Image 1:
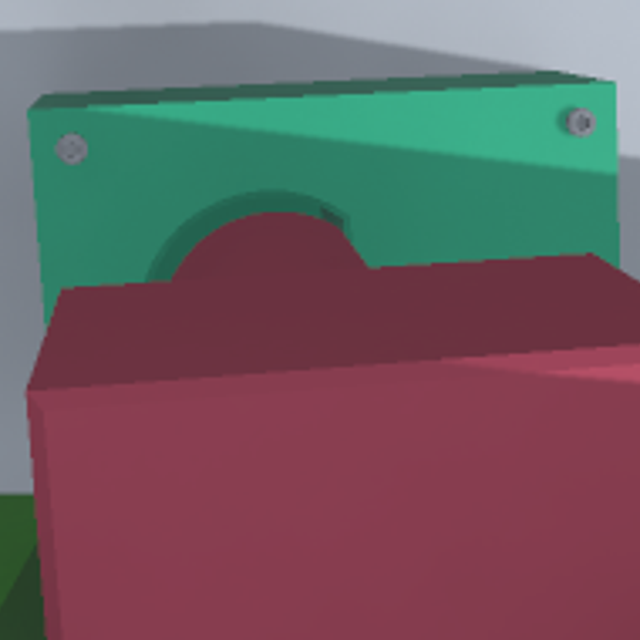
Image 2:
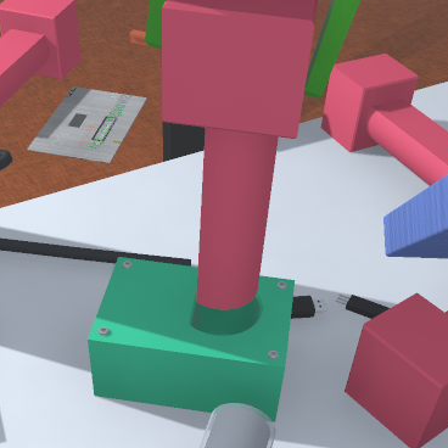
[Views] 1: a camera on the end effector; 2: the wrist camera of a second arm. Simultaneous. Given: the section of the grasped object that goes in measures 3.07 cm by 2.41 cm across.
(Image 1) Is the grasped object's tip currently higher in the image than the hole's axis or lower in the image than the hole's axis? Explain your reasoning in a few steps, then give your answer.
Leading end at (278, 325), hole at (271, 320)
Gap along the axis ≈ 13.6 mm
Pushed straight in, it lands at (271, 306)
Its miss has a component of 13.8 px up in the image
Scale that way ≈ 6.96 px/mm
Offset = 13.8 / 6.96 = 2.0 mm
Answer: Higher
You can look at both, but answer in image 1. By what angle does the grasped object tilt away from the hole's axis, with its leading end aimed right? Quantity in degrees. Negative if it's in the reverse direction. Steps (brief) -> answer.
Leading end at (278, 325)
50 mm back along its center line: (312, 423)
If it were straight, that would be at (316, 422)
The difference has a component of 3.7 px left
At about 9.75 px/mm, that's 3.7 / 9.75 = 0.4 mm
Its rear end leans asin(0.4 / 50) = 0° that way
Answer: 0
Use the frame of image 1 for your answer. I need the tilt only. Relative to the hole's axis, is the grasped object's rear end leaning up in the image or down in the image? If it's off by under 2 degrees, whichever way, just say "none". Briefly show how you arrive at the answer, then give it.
Leading end at (278, 325)
50 mm back along its center line: (312, 423)
If it were straight, that would be at (316, 422)
The difference has a component of 0.4 px down in the image
At about 9.44 px/mm, that's 0.4 / 9.44 = 0.0 mm
Its rear end leans asin(0.0 / 50) = 0° that way
Answer: none
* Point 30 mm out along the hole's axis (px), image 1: (289, 368)
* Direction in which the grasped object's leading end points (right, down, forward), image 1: [-0.19, -0.17, 0.97]
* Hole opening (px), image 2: (220, 305)
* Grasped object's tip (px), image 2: (221, 284)
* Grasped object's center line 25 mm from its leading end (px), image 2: (225, 236)
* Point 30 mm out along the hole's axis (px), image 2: (224, 250)
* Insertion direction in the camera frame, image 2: [-0.05, 0.65, 0.75]
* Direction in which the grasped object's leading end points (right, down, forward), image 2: [-0.06, 0.65, 0.75]
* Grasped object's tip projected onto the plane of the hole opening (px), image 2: (219, 308)
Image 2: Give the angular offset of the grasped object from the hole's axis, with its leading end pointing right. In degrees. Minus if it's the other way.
0
